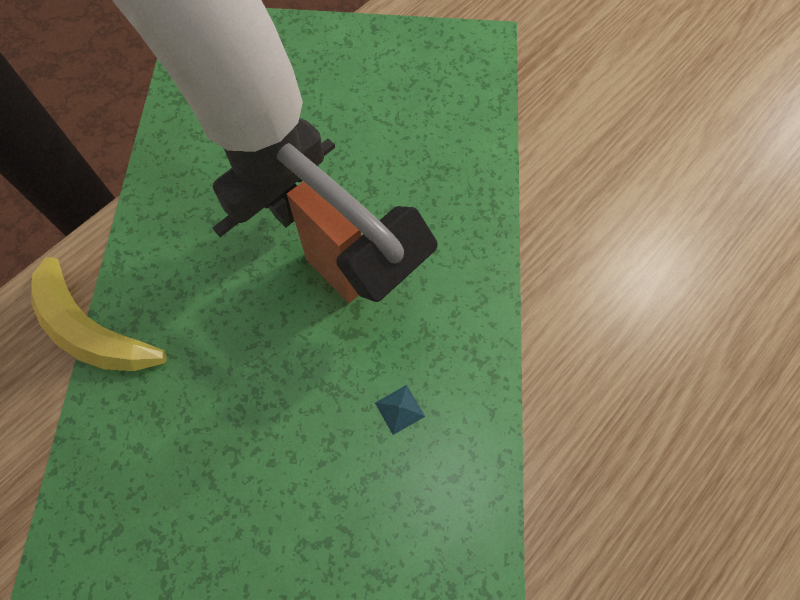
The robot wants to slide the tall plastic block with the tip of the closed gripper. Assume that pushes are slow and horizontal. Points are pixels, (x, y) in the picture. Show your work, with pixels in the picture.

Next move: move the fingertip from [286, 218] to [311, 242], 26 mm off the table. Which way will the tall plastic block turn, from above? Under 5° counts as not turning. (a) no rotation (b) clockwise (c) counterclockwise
Center of mass: [330, 245]
Looking along the push, its line passes 2 mm right of the center of mass.
That leaves almost no lever to turn it.
Answer: a
